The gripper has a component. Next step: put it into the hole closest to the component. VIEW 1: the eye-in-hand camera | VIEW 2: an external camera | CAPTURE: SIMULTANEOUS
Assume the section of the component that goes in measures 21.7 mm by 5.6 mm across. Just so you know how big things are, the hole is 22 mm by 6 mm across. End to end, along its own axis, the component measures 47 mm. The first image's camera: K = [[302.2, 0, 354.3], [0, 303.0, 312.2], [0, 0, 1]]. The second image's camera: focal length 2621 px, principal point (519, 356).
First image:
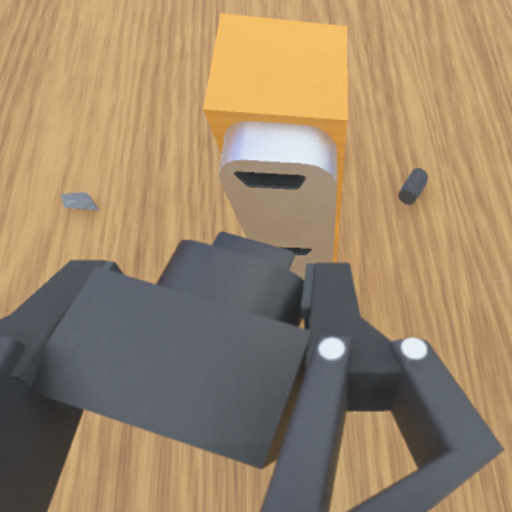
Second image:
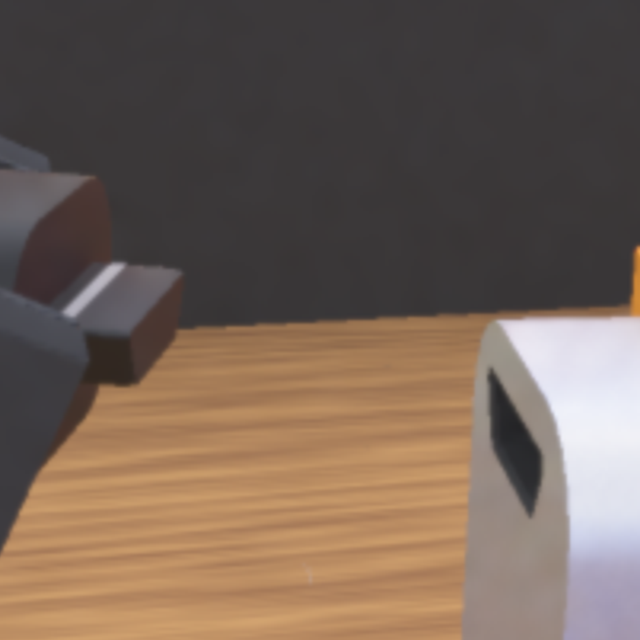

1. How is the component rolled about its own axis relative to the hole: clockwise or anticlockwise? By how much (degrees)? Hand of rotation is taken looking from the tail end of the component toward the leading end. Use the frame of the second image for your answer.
4.0° anticlockwise
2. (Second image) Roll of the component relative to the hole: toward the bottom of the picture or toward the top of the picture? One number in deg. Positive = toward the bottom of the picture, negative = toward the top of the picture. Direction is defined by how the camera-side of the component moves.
-4.0
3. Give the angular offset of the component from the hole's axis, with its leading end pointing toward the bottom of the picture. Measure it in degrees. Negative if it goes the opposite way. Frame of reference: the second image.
5.9
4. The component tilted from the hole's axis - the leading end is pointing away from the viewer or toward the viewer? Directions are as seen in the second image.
Toward
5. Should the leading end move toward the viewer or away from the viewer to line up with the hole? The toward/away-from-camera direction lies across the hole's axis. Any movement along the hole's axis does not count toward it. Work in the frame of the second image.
Away
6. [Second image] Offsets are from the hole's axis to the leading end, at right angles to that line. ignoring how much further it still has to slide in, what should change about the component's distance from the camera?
make it farther
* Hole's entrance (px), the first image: (271, 181)
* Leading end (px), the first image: (259, 246)
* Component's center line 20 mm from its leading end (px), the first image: (229, 313)
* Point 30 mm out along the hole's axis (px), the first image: (264, 261)
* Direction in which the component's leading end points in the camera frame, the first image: [0.29, -0.91, 0.31]
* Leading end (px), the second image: (157, 330)
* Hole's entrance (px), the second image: (512, 445)
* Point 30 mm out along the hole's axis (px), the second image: (173, 455)
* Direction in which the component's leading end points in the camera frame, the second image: [0.99, 0.08, -0.07]
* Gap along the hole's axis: 31.6 mm
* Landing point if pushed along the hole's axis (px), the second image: (522, 324)
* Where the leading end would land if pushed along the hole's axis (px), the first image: (268, 153)
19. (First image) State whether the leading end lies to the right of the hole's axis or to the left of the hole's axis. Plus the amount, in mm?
1.7 mm left
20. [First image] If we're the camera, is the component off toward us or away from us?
toward us
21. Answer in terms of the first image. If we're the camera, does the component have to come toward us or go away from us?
away from us
